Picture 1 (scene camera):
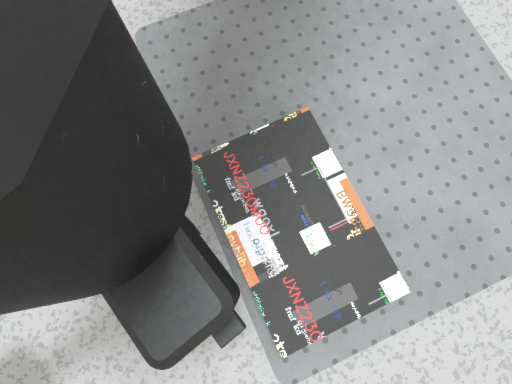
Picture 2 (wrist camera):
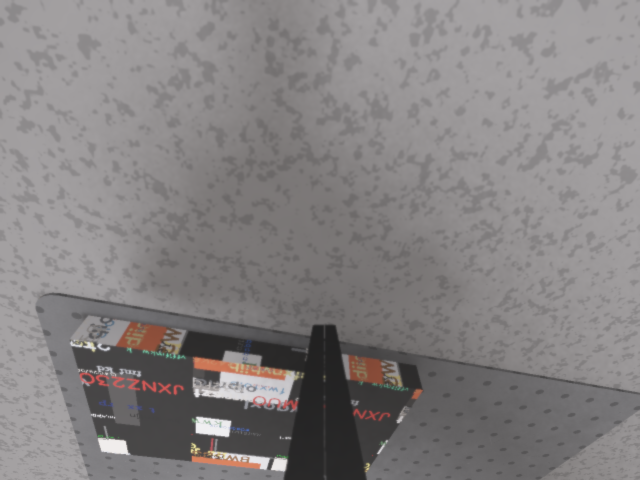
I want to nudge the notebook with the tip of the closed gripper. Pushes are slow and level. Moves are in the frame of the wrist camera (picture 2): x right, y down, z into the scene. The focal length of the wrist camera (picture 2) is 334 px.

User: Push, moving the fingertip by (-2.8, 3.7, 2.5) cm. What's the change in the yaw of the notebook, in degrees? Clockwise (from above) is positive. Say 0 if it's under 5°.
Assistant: 0

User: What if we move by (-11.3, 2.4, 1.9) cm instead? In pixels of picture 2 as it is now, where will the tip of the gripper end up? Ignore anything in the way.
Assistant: (82, 372)

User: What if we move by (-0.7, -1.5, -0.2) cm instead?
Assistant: (306, 295)

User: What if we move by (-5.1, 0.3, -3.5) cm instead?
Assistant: (157, 372)
